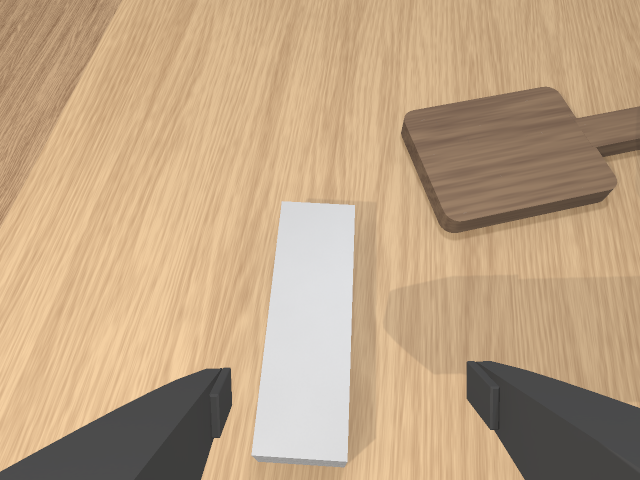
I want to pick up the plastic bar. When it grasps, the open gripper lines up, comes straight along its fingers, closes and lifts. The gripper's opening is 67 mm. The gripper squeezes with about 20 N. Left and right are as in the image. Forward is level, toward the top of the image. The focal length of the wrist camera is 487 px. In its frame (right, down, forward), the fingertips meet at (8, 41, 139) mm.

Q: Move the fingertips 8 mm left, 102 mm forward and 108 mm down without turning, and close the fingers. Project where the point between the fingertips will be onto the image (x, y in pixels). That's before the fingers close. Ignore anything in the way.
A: (320, 249)

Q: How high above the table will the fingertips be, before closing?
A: 11 mm

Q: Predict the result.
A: It's held firmly, and lifts cleanly.
